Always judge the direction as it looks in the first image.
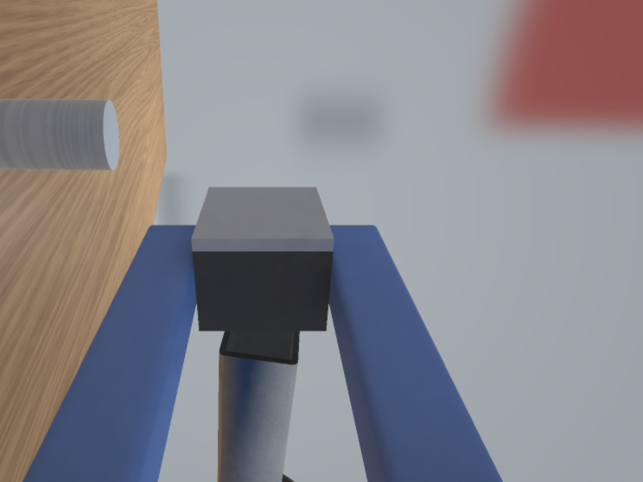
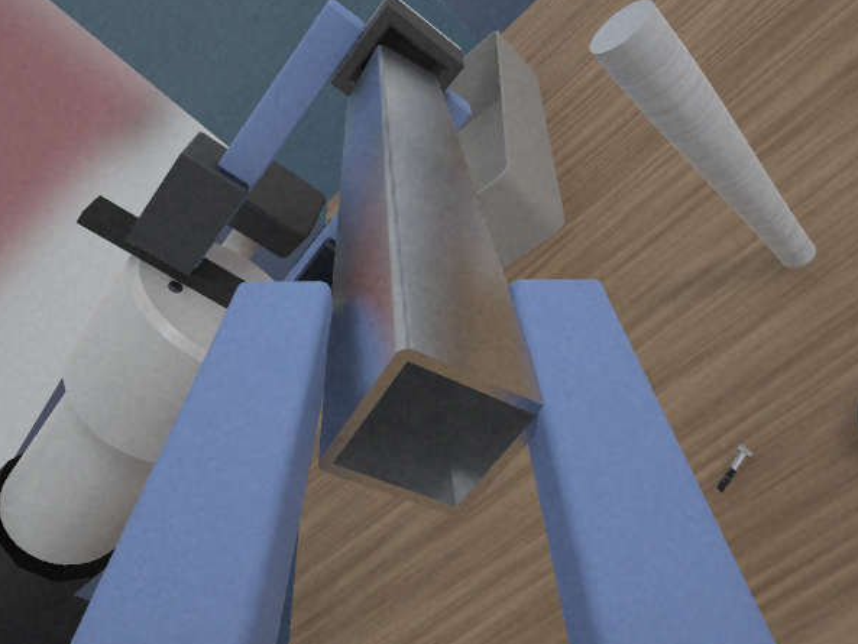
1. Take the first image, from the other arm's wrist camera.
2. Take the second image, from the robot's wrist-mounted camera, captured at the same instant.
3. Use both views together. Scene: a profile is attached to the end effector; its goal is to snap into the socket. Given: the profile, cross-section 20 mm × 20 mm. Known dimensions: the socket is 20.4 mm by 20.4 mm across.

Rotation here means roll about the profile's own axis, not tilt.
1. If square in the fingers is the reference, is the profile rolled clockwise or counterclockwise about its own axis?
counterclockwise
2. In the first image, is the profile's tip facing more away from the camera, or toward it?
toward
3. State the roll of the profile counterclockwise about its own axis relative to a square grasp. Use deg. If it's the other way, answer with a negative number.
31
